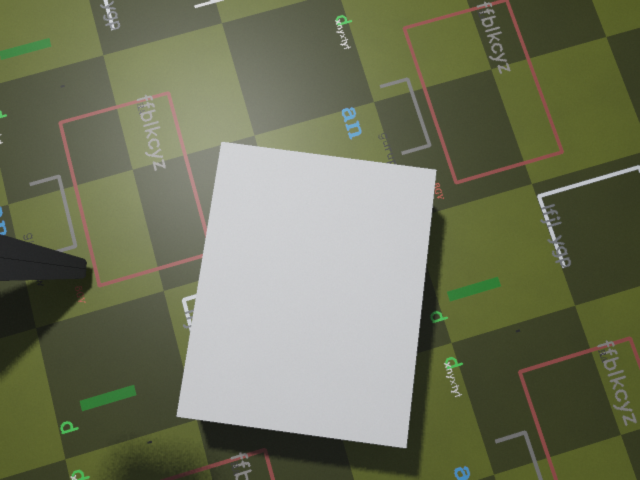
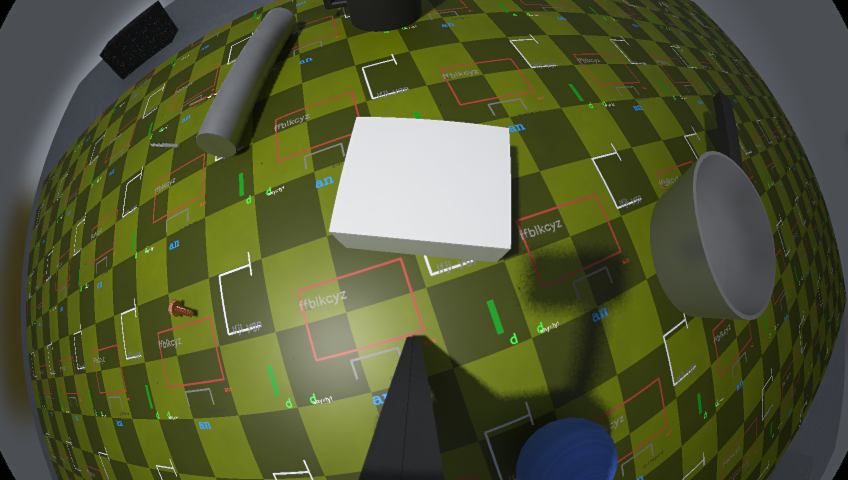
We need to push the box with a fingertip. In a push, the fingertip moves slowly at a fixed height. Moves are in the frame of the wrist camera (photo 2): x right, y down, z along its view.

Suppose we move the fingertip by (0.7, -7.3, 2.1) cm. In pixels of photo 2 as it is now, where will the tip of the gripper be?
(425, 224)

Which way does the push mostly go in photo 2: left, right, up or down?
up

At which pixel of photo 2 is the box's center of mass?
(426, 186)

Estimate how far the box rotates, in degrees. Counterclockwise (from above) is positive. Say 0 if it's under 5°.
0
